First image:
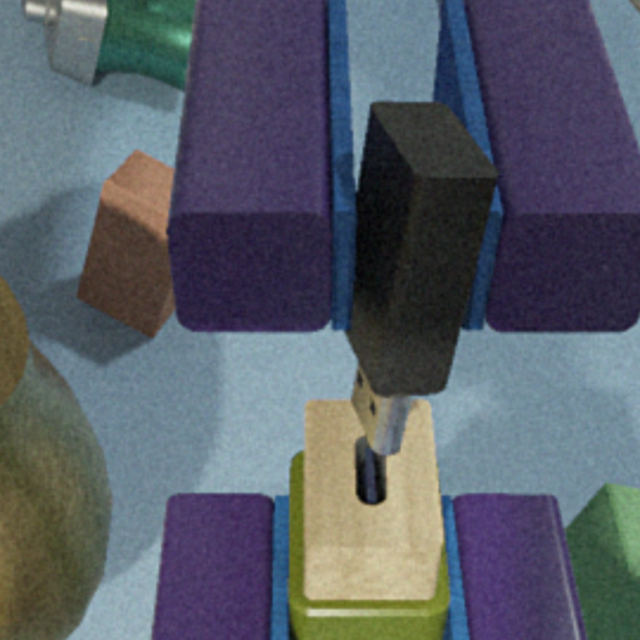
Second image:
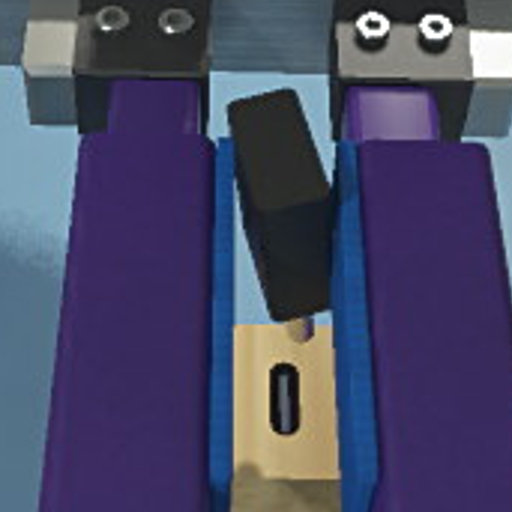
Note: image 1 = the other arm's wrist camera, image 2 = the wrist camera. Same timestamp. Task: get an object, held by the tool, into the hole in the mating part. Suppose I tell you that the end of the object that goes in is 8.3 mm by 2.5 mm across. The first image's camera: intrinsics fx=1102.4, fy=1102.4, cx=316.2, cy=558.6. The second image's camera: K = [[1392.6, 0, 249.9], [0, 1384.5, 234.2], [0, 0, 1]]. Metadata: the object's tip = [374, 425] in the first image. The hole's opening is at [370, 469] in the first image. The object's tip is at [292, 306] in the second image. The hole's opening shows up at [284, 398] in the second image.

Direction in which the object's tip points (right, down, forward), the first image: [-0.12, 0.71, 0.70]
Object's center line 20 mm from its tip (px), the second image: [280, 180]

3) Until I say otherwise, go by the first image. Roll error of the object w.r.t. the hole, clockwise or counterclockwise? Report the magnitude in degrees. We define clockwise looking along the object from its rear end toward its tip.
Counterclockwise, 14°

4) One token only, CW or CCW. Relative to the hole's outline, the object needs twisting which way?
CW
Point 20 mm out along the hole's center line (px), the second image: [298, 262]
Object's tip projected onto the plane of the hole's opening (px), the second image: [286, 367]

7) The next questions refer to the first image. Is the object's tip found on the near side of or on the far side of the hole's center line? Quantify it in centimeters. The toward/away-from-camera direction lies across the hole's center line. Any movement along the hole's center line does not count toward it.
Near side, 0.37 cm

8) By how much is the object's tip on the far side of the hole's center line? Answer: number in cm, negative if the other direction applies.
-0.37
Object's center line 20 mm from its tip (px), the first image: [420, 199]

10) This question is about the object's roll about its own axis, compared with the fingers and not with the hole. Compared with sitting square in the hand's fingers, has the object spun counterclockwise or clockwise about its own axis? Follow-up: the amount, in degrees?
Counterclockwise, 14°
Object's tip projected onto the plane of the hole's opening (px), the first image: [369, 500]

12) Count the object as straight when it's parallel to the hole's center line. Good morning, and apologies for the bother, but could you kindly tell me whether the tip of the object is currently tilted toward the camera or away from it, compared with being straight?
Toward

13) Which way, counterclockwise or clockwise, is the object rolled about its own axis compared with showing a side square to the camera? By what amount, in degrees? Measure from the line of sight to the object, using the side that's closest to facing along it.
Counterclockwise, 24°
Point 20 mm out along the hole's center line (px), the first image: [383, 295]
